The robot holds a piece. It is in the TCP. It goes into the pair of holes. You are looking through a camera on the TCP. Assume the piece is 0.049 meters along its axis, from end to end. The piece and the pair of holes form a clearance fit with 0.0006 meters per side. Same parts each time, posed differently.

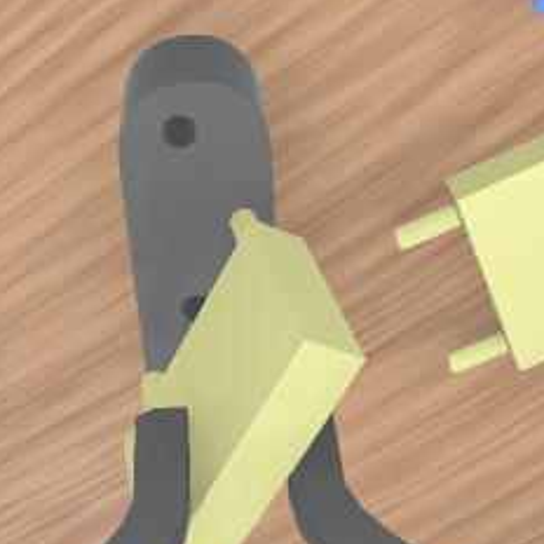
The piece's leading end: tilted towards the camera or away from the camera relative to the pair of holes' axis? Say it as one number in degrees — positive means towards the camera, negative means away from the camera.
-2.2
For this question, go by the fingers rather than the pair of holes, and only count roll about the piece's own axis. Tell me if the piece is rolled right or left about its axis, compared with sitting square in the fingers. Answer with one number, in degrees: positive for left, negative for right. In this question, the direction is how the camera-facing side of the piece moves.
-31.2
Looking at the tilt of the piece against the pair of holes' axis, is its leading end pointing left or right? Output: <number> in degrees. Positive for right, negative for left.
-7.5
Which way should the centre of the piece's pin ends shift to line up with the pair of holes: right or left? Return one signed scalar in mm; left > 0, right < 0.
+1.0
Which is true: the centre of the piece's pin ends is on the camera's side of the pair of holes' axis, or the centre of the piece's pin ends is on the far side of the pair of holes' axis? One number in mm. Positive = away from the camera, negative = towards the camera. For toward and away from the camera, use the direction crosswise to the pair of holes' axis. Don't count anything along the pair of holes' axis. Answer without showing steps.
+13.5
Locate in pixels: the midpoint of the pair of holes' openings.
(188, 224)

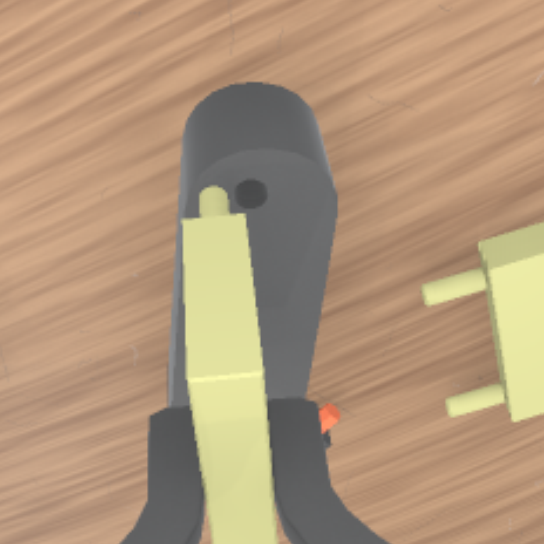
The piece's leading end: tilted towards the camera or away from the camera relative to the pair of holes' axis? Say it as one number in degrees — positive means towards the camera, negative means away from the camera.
0.0
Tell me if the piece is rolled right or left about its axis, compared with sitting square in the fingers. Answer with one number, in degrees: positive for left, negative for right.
+1.6
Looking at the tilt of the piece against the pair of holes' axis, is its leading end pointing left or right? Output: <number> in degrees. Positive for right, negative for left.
0.0
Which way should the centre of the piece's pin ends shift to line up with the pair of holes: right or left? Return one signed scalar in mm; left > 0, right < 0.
-3.2
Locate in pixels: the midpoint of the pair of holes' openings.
(241, 279)

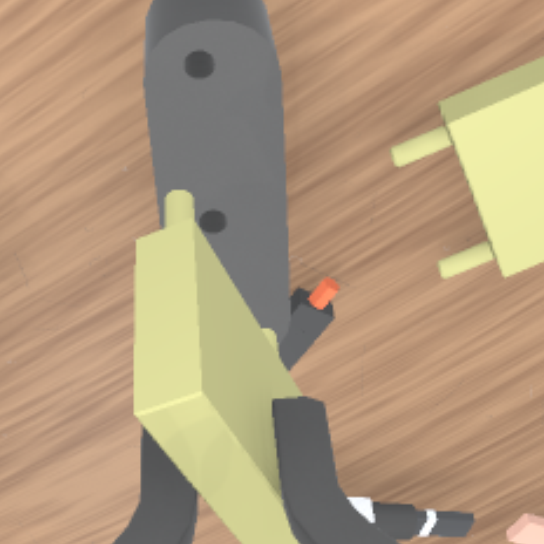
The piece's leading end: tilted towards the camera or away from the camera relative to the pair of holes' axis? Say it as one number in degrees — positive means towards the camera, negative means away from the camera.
+3.2
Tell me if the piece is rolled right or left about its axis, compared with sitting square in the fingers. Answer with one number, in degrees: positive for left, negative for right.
+20.8
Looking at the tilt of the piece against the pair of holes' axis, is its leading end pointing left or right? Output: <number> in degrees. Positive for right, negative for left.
-0.2
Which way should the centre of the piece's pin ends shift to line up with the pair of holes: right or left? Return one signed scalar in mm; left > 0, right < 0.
+1.3
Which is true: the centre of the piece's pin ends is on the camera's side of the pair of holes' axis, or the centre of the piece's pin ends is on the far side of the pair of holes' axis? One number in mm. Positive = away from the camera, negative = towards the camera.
+7.8
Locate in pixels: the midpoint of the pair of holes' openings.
(206, 147)

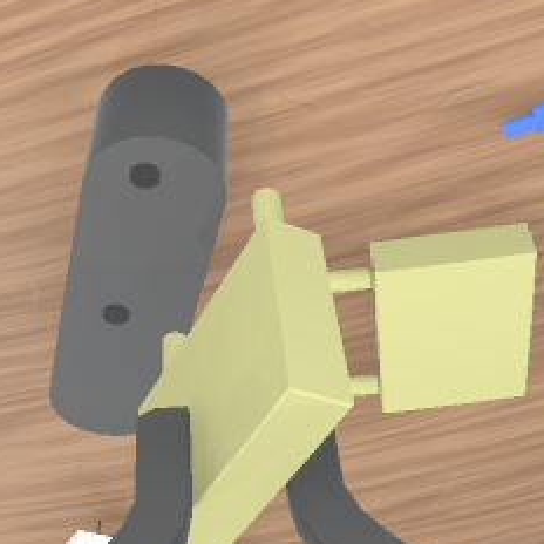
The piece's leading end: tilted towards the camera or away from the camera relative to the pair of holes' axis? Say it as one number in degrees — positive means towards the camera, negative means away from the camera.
-2.4
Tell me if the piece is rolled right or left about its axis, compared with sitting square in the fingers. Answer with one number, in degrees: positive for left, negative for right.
-29.6
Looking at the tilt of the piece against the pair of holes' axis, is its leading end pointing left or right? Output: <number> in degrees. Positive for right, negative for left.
-4.1
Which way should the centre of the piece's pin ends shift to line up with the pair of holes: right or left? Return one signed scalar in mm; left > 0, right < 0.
+16.2
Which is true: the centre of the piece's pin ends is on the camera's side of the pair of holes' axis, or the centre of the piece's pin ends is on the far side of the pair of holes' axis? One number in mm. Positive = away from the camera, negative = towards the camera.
-6.4
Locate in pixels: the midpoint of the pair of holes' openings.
(129, 249)

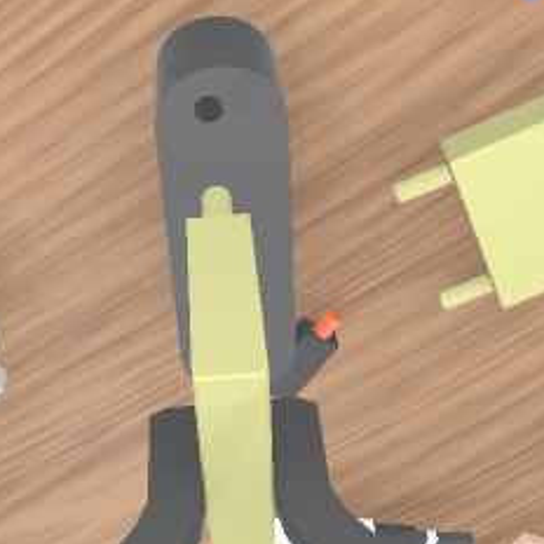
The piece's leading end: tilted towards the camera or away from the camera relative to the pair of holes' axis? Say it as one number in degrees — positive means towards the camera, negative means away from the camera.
0.0
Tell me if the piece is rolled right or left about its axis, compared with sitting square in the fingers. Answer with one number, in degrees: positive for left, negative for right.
0.0
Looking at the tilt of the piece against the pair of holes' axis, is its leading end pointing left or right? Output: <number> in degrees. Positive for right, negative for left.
0.0
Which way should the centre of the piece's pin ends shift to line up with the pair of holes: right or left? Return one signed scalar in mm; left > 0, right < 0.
0.0
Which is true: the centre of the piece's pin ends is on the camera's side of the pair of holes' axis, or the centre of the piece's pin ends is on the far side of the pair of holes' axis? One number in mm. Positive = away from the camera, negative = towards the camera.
0.0
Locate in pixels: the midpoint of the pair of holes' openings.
(215, 187)

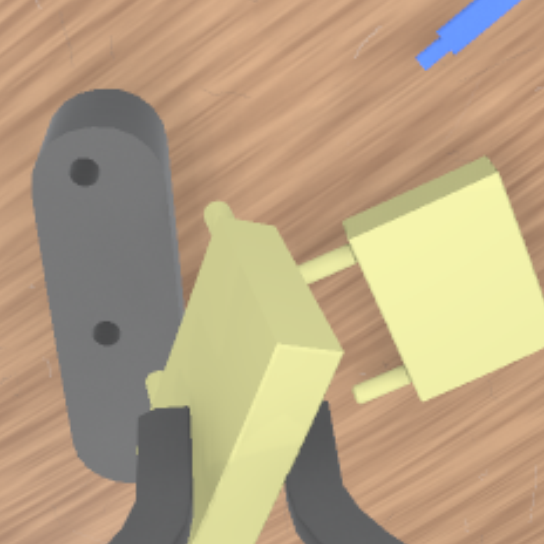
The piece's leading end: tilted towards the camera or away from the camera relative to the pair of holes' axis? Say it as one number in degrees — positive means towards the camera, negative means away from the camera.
+2.6
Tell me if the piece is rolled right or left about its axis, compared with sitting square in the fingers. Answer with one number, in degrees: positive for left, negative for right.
-22.0
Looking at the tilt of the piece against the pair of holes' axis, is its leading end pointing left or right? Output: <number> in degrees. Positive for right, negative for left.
-10.6
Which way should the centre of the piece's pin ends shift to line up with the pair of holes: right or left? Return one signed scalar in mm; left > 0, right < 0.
+17.3
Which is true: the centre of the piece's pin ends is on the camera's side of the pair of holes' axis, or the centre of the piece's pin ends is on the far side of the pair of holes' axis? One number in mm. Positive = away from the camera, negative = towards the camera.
-3.3
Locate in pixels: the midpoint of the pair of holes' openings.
(95, 256)
